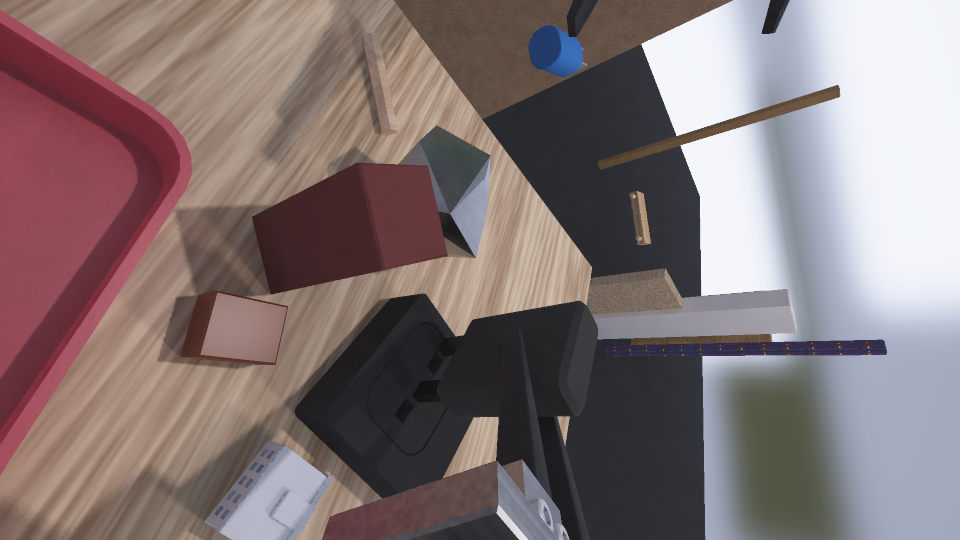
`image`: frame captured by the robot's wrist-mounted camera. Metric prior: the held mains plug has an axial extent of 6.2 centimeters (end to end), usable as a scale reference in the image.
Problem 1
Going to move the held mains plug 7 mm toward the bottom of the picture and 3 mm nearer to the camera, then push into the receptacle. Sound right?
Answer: Not yet. Tilt the held mains plug's tail end 5° toward the bottom of the picture and 3° nearer to the camera, pivoting on its tip. Then make that move, and push it straight in.
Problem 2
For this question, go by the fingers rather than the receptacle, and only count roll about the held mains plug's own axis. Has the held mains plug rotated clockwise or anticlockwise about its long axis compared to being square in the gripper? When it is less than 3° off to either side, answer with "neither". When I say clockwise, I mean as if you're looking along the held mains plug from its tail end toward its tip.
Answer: neither
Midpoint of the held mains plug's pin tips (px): (431, 368)
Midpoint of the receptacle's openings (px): (420, 385)
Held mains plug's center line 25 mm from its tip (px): (484, 363)
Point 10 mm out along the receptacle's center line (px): (439, 386)
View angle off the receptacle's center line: 43°
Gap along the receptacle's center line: 2 mm
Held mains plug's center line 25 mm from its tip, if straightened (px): (482, 369)
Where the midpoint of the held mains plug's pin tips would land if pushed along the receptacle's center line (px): (428, 368)
